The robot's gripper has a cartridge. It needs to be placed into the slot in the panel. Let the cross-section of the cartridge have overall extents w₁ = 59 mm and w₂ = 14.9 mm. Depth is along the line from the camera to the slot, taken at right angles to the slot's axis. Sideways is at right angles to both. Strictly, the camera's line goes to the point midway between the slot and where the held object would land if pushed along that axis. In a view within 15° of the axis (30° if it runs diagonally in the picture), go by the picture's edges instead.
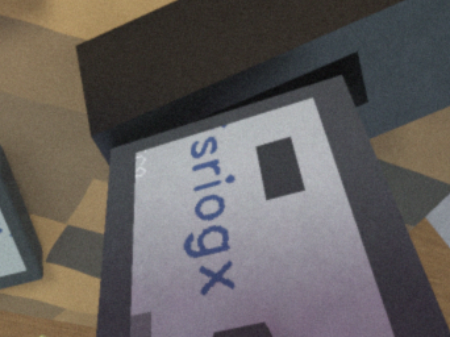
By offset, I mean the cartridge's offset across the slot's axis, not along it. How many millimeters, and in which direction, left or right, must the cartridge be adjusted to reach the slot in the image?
6.0 mm, right
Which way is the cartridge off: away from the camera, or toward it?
toward
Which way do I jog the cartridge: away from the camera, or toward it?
away
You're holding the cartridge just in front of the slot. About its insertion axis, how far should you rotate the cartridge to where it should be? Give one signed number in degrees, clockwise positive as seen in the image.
+5°
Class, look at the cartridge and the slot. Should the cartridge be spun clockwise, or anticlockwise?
clockwise
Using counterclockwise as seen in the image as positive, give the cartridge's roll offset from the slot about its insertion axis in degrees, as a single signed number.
5
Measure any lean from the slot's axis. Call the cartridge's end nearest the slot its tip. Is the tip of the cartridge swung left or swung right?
It's swung right.
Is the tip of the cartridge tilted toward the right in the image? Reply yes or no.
yes
